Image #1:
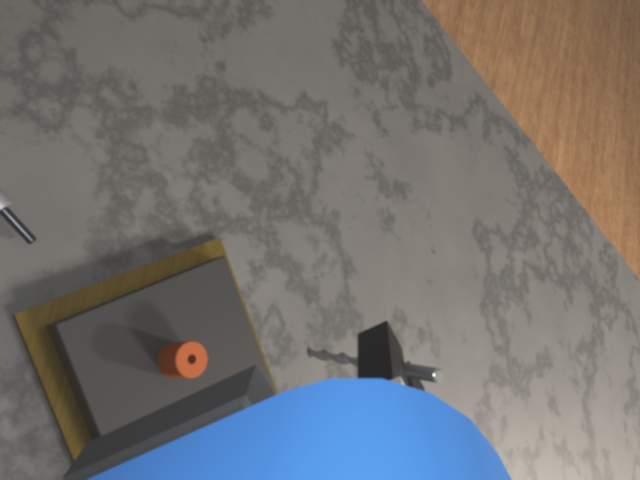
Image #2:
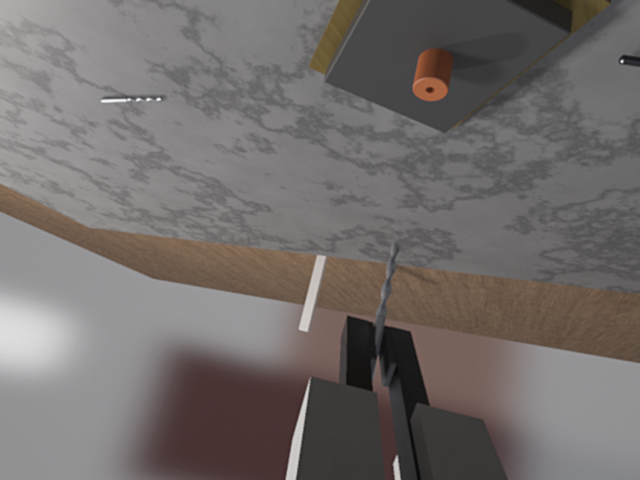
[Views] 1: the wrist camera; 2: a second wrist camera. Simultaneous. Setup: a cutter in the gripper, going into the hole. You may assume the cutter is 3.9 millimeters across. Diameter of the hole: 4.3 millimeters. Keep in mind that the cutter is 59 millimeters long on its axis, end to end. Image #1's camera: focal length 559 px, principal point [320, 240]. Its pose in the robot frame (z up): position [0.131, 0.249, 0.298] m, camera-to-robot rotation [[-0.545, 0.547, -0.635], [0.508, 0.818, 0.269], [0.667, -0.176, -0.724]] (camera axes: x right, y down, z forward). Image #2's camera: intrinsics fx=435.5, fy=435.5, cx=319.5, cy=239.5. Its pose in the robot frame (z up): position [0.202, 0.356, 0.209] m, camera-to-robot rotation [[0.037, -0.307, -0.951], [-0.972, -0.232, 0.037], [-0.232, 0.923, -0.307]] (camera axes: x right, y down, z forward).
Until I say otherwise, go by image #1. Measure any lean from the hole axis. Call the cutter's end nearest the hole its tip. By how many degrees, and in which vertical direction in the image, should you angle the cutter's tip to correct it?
8° down

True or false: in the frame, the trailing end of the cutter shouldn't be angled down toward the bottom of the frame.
True

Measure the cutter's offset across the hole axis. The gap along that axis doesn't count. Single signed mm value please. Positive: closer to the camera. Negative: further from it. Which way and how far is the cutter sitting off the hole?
-3.1

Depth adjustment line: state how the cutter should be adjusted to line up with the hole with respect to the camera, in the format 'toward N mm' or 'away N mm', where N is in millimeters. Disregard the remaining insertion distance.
toward 3.1 mm

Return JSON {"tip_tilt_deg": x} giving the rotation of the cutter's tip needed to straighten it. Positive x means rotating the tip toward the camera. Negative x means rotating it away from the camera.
{"tip_tilt_deg": 5}

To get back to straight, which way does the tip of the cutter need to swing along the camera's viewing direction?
Toward the camera

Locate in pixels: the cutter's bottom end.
[309, 352]

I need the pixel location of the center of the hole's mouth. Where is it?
[191, 359]

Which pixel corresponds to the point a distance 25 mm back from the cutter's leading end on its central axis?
[355, 360]

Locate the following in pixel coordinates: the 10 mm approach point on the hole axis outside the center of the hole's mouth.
[203, 358]

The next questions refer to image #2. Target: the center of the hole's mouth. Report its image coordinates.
[430, 90]

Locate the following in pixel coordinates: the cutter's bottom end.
[396, 243]

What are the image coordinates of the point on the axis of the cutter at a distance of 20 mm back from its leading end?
[387, 287]

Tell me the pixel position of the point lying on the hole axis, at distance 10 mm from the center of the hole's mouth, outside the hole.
[426, 108]

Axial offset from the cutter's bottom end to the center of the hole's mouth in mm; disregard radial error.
76.0 mm

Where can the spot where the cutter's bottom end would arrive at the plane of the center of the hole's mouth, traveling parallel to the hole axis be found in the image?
[425, 93]

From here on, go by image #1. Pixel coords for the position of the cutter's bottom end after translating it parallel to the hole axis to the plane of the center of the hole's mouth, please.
[198, 357]
